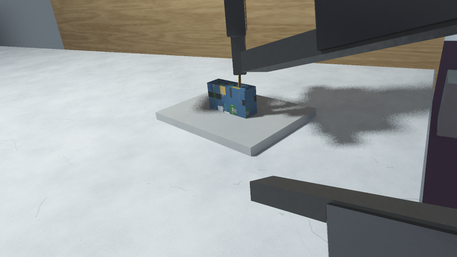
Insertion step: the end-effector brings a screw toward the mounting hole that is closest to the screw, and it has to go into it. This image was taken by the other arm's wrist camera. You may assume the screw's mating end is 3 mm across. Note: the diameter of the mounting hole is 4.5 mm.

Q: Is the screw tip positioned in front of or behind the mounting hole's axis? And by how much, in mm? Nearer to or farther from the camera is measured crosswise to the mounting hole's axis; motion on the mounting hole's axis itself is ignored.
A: Hard to tell from this view: probably between 9.0 mm in front and 6.0 mm behind. A closer look or another angle would help.
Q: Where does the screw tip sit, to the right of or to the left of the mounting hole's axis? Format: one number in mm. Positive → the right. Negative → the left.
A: -3.9
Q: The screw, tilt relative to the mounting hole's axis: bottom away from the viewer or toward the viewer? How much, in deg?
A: Can't tell exactly from this view: somewhere between 44.0 degrees toward and 16.0 degrees away. I'd look again from closer, or from another side.
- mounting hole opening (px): [243, 87]
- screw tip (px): [239, 87]
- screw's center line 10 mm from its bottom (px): [239, 77]
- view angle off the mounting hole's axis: 72.0 degrees
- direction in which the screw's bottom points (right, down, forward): [0.04, 0.87, 0.48]
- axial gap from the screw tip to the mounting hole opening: 0.3 mm
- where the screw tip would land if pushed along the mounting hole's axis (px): [239, 87]
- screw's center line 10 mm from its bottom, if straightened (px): [239, 77]
